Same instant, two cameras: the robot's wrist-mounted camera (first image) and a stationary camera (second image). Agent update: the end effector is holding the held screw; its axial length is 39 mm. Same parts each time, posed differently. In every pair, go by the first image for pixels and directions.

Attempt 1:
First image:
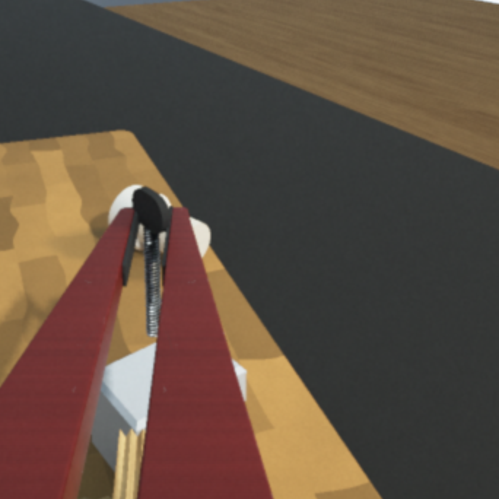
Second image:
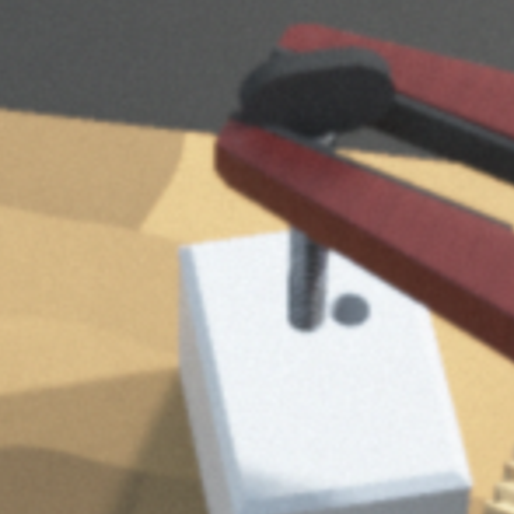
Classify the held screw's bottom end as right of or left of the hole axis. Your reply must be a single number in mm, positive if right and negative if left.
-9.6

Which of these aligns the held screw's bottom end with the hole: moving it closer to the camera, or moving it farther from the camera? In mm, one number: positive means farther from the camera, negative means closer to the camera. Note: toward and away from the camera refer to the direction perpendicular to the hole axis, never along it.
-1.0

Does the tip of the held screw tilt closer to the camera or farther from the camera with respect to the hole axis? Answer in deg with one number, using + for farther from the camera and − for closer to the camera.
0

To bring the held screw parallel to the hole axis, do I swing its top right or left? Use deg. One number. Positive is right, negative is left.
0

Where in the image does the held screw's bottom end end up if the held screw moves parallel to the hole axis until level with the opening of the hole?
[154, 367]

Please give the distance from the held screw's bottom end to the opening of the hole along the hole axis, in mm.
10.5 mm

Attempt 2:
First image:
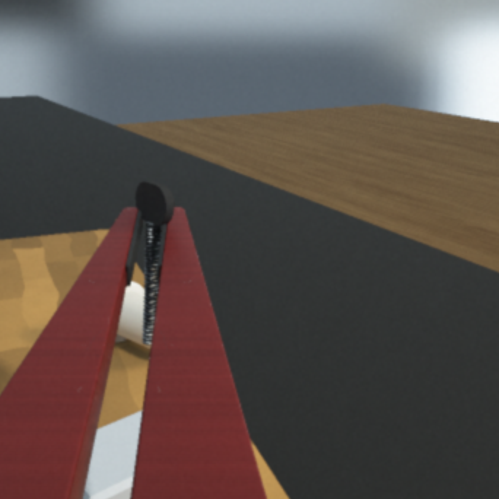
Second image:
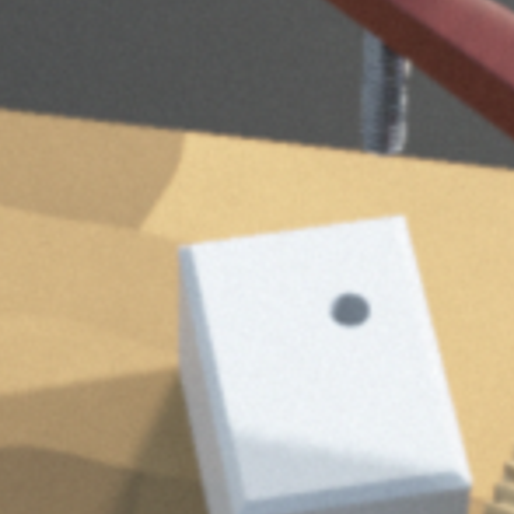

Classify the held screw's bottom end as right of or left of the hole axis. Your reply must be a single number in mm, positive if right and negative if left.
-0.3

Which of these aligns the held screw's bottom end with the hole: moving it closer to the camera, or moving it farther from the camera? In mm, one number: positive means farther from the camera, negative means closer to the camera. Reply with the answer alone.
2.1

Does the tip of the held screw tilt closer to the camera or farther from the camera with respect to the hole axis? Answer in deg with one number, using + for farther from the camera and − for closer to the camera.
-2

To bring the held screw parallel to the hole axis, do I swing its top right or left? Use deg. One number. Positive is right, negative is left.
-2

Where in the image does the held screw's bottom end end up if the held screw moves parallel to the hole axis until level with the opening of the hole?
[150, 451]

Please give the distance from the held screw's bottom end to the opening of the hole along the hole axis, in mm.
28.5 mm
